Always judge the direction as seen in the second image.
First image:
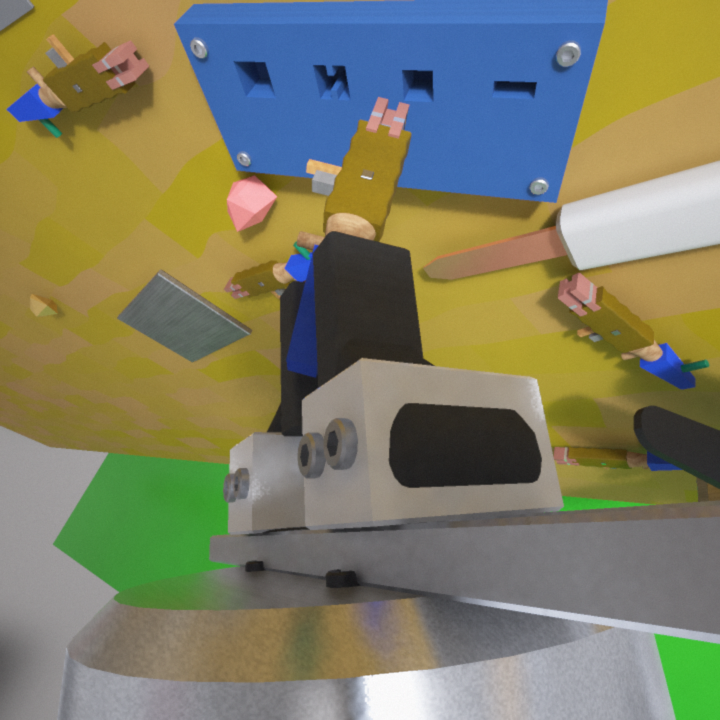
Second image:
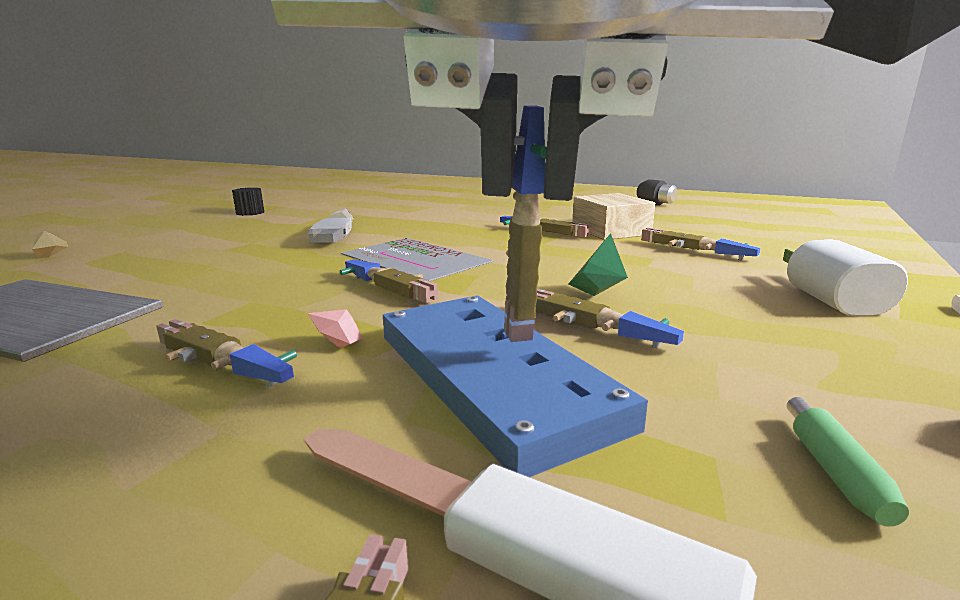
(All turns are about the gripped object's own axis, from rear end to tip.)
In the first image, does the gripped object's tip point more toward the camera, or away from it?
Away
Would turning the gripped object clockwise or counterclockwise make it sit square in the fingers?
Clockwise
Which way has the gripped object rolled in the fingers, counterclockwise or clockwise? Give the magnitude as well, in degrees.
Counterclockwise, 23°
